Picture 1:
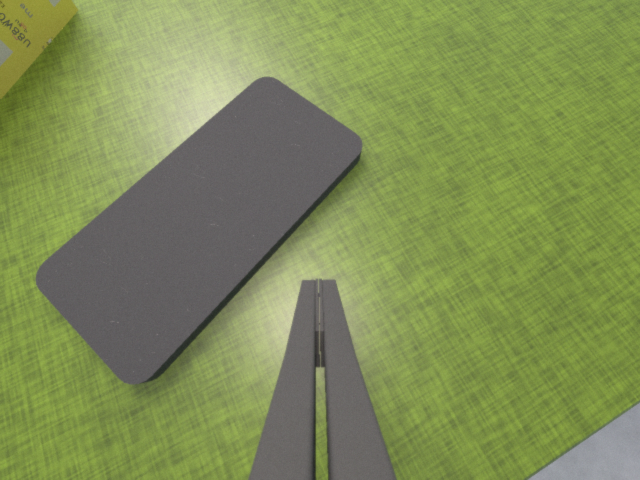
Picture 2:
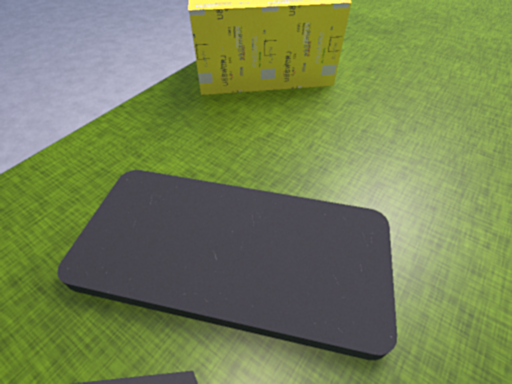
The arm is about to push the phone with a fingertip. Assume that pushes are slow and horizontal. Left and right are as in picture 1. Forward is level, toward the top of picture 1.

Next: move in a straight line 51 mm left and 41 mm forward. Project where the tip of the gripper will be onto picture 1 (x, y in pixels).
(218, 211)

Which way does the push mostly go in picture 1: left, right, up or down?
left

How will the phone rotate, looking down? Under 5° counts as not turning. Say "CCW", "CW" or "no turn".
no turn

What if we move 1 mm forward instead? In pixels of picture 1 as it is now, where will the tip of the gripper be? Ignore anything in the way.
(318, 290)

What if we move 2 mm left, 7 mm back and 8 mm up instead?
(314, 306)
